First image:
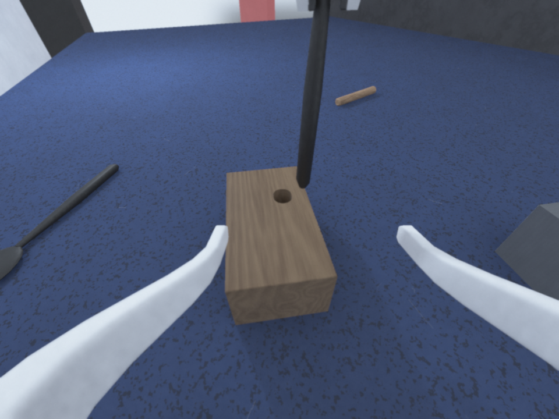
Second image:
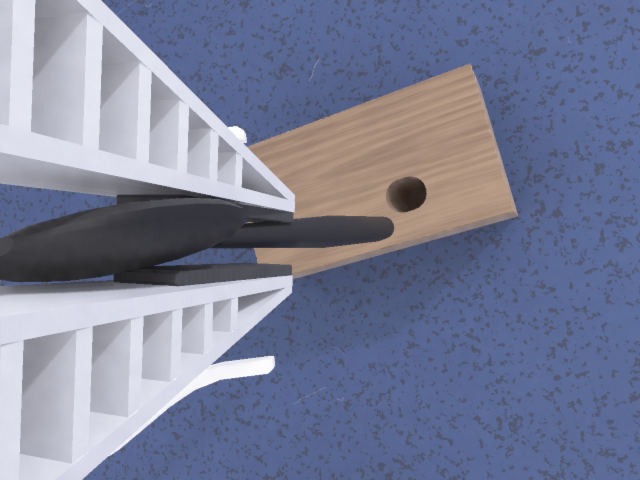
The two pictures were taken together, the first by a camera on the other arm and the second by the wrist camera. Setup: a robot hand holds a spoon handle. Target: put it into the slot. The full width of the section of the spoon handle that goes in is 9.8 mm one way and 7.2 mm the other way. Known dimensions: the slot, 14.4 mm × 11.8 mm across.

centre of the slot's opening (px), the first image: [282, 195]
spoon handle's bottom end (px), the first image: [302, 185]
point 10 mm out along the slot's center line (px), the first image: [282, 183]
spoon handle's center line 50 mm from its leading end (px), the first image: [312, 97]
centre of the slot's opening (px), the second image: [406, 194]
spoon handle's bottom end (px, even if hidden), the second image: [383, 229]
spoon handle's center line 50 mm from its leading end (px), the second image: [330, 231]
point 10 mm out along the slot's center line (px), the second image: [399, 192]
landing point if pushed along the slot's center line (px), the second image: [392, 229]
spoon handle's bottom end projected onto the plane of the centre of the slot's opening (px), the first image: [301, 202]
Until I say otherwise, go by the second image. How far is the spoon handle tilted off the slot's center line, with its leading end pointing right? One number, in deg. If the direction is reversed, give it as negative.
1
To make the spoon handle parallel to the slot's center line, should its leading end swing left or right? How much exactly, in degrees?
left, 1°
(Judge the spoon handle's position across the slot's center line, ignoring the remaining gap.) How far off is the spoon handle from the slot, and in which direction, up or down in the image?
12.2 mm down
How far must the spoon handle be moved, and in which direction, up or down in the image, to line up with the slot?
12.2 mm up
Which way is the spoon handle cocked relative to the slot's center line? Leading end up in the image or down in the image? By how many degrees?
up, 2°
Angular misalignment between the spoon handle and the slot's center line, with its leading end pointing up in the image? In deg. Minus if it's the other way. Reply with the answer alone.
2
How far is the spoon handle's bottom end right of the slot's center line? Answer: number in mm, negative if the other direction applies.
-4.9
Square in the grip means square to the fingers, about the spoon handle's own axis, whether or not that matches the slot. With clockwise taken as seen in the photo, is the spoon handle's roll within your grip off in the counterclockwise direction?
Yes
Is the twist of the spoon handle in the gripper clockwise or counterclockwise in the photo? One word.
counterclockwise
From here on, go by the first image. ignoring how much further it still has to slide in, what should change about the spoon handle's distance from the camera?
make it farther
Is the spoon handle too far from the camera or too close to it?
Too close to the camera, by 5.6 mm.
